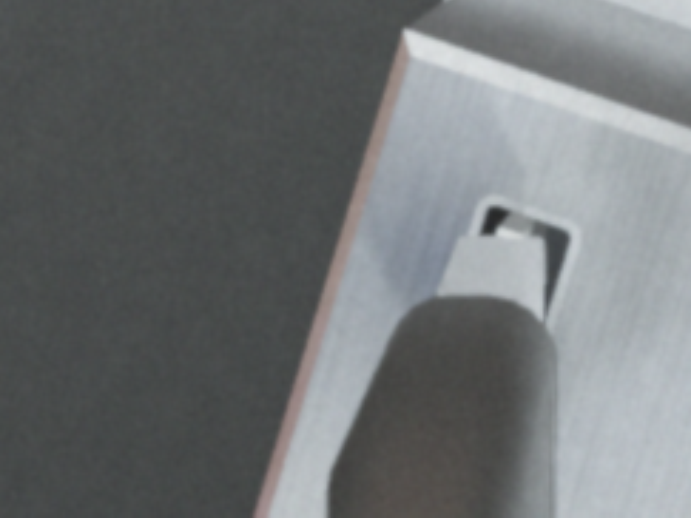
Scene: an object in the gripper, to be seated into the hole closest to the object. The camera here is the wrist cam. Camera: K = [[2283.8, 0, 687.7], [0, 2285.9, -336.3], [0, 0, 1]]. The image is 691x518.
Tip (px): (500, 347)
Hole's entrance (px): (497, 324)
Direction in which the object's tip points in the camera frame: [0.03, -0.06, 1.00]
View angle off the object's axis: 21°
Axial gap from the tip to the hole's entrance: 3 mm
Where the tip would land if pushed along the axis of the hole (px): (512, 329)

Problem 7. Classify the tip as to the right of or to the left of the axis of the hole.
Right

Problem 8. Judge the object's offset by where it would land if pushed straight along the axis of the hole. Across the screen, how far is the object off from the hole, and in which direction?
1 mm to the right

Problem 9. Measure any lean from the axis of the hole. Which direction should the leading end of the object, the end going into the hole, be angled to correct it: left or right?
right

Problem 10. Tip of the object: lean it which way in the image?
Right

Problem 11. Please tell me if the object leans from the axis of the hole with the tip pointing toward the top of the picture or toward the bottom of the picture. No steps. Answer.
Up

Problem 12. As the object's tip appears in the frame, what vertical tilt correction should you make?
Tip tilted down

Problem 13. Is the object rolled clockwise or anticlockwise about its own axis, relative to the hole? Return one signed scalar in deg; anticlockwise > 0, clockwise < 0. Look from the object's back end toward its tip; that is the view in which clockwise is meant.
+16

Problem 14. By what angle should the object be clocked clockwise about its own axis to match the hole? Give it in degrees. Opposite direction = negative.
+16
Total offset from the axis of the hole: 1 mm
